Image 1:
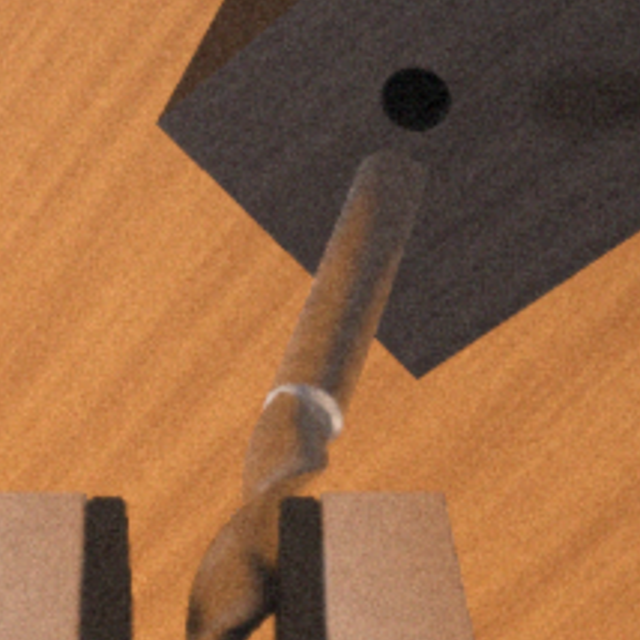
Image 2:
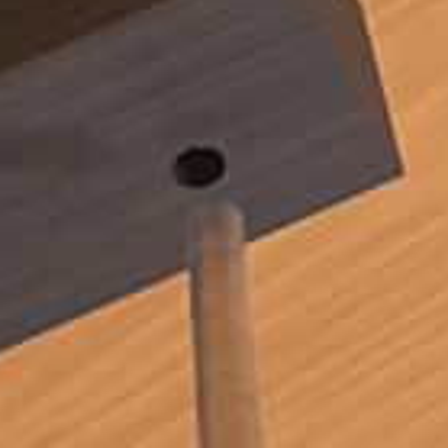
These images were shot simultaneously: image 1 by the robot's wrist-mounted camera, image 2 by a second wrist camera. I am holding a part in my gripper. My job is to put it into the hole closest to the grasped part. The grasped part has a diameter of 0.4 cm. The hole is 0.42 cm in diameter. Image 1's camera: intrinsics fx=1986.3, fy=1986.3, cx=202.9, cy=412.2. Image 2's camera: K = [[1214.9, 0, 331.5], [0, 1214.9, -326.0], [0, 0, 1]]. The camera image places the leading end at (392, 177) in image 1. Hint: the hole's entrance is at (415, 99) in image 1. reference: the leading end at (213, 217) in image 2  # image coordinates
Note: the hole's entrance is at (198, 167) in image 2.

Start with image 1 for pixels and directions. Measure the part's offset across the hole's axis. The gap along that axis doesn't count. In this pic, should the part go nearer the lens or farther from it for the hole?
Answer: Nearer
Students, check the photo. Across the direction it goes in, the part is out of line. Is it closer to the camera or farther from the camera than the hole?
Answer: Farther
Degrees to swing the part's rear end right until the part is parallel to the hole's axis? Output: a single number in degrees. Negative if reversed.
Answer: 1
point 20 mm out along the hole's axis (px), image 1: (355, 277)
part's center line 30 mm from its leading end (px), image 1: (272, 496)
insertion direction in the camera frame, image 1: [0.24, -0.58, 0.78]
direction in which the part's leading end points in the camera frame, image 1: [0.26, -0.58, 0.77]
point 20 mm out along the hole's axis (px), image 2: (210, 407)
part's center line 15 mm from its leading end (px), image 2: (228, 411)
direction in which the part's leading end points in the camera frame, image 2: [-0.15, -0.37, 0.91]
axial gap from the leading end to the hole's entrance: 0.65 cm
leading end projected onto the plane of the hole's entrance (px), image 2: (209, 151)
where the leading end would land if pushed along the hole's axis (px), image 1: (410, 124)
